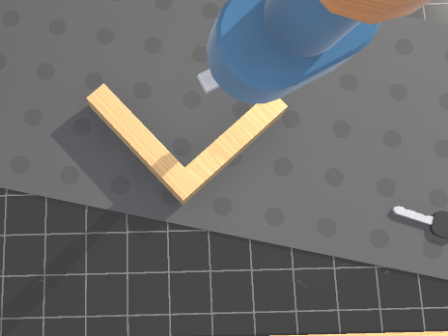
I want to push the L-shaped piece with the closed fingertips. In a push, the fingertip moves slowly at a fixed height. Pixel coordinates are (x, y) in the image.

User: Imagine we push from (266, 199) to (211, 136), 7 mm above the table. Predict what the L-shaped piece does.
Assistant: It slides, and turns counterclockwise by about 10° (seen from above).
